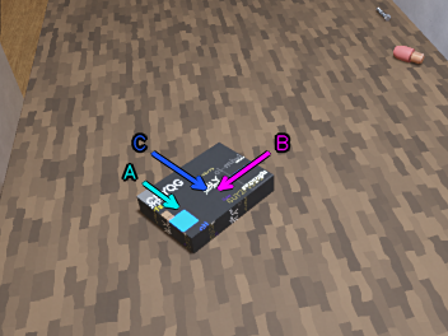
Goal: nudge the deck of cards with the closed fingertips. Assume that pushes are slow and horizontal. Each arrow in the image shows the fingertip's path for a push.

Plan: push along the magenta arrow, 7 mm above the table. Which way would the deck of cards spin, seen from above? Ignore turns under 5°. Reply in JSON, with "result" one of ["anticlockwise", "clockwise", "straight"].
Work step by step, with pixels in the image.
The push goes from (267, 153) to (220, 188).
In the image, it goes mostly left.
The center of mass is at (207, 193).
The push's line passes through the center of mass.
Pushing left, through the center of mass, slides it with almost no turn.
Answer: {"result": "straight"}
